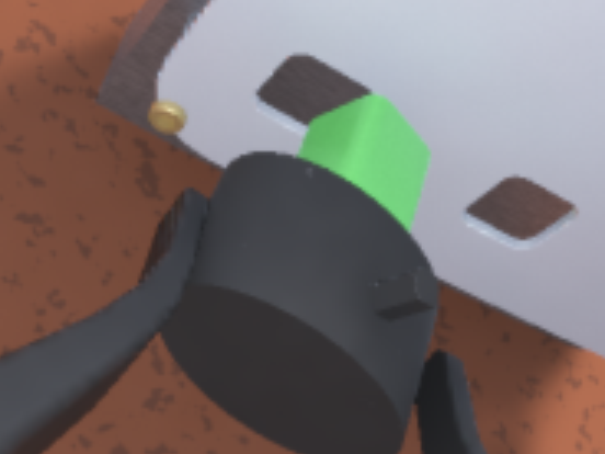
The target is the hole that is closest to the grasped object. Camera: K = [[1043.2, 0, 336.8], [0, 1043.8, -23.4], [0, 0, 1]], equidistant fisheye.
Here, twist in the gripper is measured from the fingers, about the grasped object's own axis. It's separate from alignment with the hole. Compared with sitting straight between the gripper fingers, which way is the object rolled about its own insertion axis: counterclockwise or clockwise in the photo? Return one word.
clockwise
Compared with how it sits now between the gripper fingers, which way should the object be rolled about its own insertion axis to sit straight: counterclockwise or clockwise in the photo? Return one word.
counterclockwise
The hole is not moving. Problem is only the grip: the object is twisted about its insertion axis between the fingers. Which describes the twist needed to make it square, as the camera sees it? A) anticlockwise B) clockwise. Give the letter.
A
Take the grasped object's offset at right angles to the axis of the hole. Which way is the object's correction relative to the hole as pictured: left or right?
Left
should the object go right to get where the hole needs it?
no
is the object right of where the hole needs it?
yes
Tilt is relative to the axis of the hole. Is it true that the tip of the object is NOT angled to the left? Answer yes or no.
yes
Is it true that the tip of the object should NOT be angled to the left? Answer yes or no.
no
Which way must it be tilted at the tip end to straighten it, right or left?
left
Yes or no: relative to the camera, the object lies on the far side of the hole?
No
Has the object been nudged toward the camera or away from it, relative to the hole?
Toward it
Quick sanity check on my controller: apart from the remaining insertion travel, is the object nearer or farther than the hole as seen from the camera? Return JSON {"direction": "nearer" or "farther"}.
{"direction": "nearer"}
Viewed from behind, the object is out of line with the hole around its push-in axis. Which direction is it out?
Clockwise
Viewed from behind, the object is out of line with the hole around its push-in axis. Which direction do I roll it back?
Counterclockwise
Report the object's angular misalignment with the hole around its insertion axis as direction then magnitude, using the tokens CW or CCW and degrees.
CW 18
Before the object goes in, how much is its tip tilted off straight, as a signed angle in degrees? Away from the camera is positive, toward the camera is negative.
+4°
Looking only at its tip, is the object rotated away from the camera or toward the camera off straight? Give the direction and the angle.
Away from the camera, 4°
